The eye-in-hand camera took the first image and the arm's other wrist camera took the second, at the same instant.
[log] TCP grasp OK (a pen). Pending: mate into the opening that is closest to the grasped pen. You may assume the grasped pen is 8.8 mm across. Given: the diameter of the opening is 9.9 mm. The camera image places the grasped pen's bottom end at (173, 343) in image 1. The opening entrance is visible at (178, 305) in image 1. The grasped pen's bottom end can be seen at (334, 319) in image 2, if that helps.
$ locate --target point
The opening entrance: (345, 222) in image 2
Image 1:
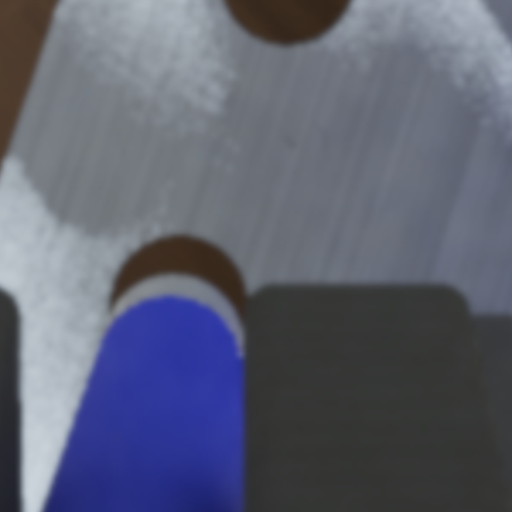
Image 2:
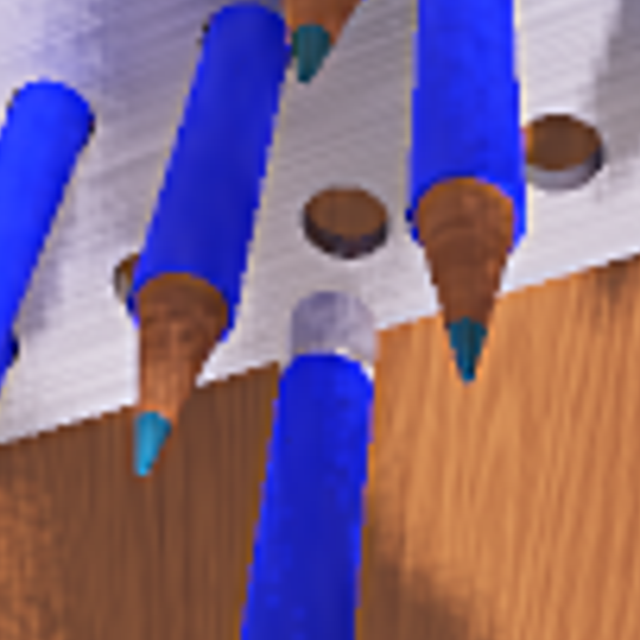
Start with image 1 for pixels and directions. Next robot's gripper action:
It's lined up and straight, so guide it straight in.
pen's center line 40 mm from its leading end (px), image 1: (149, 479)
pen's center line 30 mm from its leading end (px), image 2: (307, 551)
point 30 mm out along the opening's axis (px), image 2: (324, 413)
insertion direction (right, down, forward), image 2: [0.15, -0.46, 0.88]
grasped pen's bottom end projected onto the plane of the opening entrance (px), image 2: (345, 222)
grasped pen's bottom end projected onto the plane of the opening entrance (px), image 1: (180, 305)
